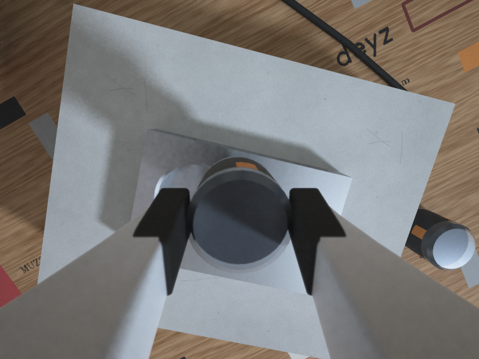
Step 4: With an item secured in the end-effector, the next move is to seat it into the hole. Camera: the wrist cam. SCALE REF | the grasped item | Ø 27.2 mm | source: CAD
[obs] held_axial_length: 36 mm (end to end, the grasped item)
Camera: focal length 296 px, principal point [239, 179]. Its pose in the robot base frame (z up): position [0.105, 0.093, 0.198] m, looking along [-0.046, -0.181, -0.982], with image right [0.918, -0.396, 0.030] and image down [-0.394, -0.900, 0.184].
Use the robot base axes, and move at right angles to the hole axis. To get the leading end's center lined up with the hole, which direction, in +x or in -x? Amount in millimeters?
19 mm -x

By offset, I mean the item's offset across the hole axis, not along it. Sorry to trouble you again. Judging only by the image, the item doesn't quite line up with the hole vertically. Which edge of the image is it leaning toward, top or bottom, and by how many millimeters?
Top, 6 mm

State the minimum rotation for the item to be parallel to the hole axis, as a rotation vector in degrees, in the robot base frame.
[0, 0, 0]

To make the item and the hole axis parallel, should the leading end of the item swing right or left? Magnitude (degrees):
0°

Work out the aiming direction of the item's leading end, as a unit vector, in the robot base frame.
[0.00, 0.00, -1.00]

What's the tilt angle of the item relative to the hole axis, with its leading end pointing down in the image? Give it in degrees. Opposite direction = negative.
0

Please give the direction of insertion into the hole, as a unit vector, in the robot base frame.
[0.00, 0.00, -1.00]
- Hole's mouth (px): [192, 199]
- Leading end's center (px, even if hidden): [237, 192]
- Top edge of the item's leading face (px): [237, 161]
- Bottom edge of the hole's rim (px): [193, 232]
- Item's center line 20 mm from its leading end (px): [238, 208]
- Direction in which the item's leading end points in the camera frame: [-0.03, -0.18, 0.98]
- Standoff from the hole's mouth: 12 mm
